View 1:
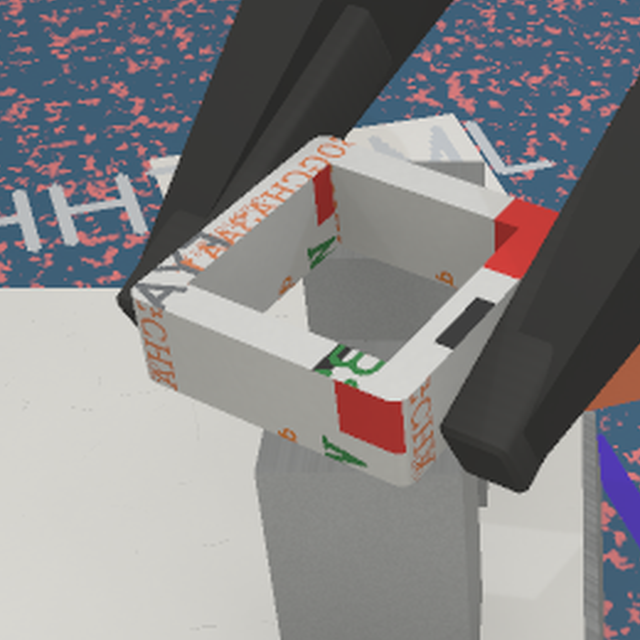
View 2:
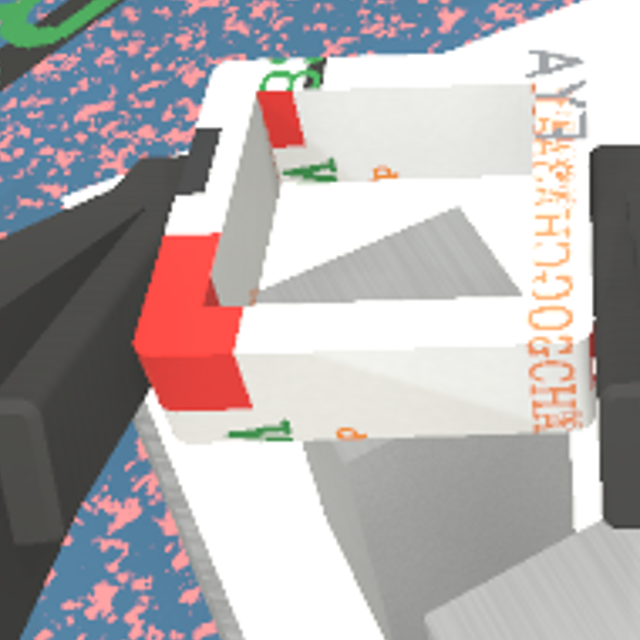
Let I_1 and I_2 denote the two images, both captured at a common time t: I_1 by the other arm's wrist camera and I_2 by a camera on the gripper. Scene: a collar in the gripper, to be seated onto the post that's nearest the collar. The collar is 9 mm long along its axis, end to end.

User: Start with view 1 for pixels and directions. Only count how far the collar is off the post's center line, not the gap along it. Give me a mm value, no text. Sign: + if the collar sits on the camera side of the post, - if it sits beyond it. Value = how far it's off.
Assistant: -1.1
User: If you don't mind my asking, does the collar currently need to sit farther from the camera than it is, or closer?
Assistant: closer
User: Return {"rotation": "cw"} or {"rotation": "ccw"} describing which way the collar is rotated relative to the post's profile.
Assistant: {"rotation": "cw"}
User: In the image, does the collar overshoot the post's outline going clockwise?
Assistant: Yes.
